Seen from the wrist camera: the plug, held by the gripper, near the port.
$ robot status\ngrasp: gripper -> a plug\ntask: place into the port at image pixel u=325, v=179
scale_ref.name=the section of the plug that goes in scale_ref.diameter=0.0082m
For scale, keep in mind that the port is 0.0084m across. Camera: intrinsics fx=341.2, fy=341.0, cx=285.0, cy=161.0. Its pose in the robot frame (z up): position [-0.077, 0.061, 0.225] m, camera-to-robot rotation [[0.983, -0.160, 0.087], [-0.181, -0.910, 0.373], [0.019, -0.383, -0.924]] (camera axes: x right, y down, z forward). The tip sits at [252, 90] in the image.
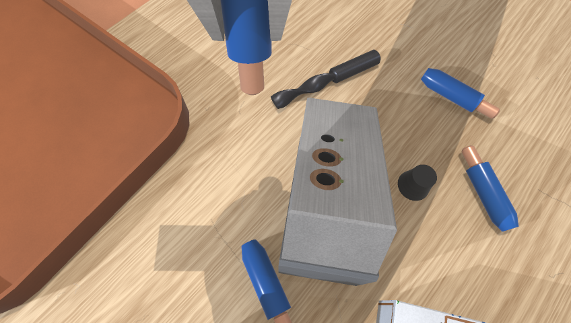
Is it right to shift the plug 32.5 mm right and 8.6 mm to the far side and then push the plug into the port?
Not yet. Tilt the plug's rear end 5 deg right and 7 deg to the far side, pivoting on its tip. Then make that move, and guide it straight in.

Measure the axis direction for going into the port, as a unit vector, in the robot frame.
[-0.16, -0.46, -0.88]

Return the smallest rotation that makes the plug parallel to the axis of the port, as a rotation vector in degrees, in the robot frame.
[-5, 6, -2]

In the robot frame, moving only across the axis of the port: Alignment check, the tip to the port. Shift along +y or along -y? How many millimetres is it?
-y, 2.7 mm

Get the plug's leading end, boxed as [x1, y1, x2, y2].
[244, 85, 260, 95]

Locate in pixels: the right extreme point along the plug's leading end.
[260, 90]

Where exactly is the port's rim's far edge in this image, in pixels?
[325, 172]

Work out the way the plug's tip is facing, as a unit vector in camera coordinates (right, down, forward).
[0.00, 0.71, 0.71]

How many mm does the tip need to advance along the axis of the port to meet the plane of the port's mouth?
43.0 mm

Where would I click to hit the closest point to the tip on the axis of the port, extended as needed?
[345, 91]

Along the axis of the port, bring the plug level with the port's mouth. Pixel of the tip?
[249, 182]
